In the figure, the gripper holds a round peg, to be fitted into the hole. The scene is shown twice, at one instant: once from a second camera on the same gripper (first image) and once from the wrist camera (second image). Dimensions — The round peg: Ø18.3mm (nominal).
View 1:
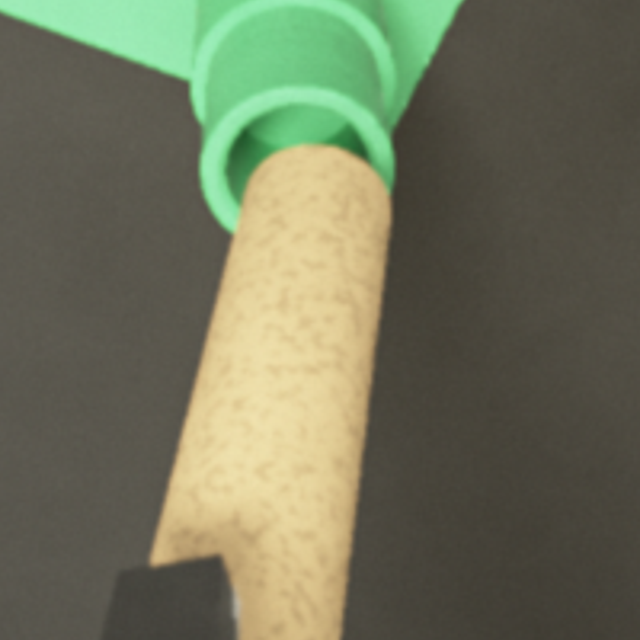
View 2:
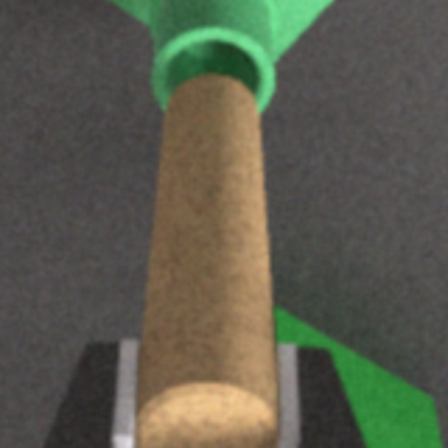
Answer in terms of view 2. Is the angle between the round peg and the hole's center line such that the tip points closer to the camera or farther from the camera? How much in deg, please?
Farther, 8°
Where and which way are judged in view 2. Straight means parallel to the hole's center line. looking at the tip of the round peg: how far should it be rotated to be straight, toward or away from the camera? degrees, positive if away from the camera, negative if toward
-8°
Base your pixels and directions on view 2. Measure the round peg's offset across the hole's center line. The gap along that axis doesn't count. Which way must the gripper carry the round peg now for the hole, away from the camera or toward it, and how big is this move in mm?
Toward the camera, 2.3 mm.
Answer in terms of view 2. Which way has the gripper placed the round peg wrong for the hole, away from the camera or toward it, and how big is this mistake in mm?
Away from the camera, 2.3 mm.
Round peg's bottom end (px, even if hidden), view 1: (318, 204)
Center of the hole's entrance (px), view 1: (297, 174)
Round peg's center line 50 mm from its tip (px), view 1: (266, 477)
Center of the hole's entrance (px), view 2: (212, 82)
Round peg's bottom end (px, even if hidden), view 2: (211, 115)
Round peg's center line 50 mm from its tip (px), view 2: (209, 259)
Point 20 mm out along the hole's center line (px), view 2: (211, 141)
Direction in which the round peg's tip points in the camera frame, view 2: [-0.01, -0.43, 0.90]
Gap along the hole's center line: 8.2 mm
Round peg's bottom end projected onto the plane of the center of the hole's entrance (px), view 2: (212, 91)
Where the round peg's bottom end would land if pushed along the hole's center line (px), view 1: (315, 171)
